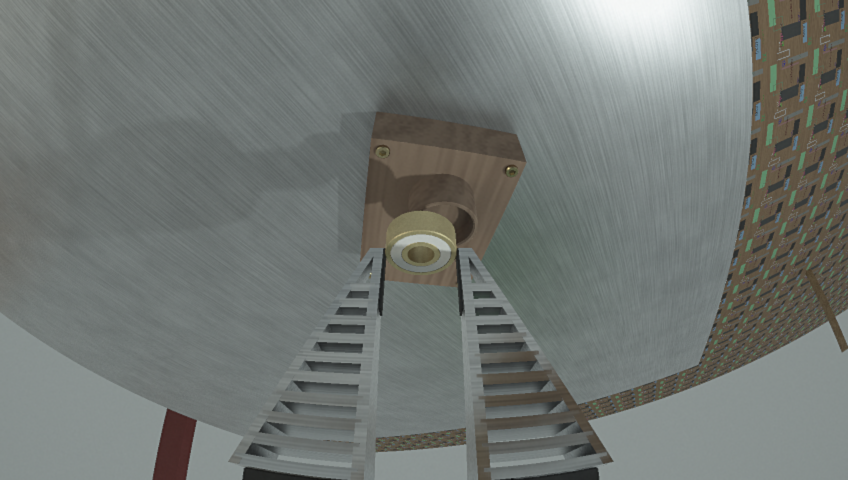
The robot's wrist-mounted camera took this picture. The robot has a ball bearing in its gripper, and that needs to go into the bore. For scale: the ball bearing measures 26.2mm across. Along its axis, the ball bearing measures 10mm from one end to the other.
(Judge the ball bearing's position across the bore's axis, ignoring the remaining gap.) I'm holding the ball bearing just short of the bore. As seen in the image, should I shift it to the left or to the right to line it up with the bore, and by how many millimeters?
To the right, 9.1 mm
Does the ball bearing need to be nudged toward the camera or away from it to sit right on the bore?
Away from it
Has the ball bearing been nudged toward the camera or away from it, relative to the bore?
Toward it
